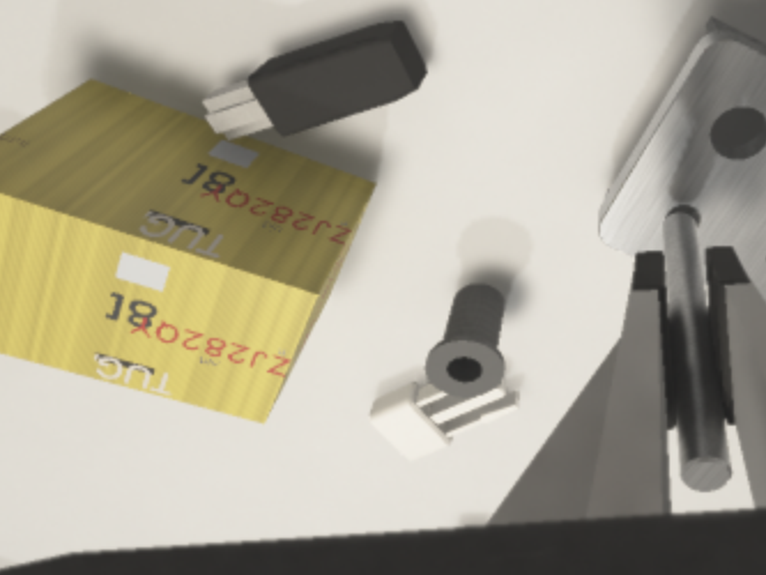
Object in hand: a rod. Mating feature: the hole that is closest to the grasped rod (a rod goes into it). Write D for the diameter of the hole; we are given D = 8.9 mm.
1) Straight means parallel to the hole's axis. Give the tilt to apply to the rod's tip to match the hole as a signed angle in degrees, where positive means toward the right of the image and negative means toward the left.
-2°

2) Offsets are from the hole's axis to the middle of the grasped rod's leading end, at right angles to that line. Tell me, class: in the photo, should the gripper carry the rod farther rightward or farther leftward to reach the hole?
It should carry it farther rightward.

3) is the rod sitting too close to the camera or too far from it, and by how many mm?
too close to the camera, 3.6 mm

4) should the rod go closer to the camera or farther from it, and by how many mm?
farther from the camera, 3.6 mm

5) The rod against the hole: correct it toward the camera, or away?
away
